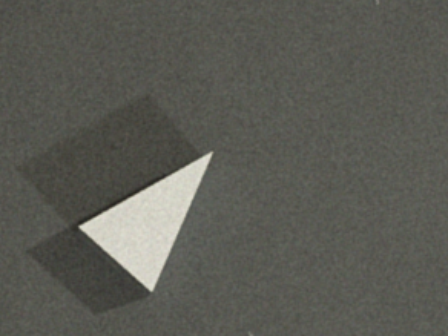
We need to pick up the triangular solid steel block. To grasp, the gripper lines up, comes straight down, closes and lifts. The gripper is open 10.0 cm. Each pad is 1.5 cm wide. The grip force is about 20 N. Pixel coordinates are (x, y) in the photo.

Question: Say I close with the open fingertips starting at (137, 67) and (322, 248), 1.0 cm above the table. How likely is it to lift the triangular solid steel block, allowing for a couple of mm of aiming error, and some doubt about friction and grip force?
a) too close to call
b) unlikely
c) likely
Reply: a
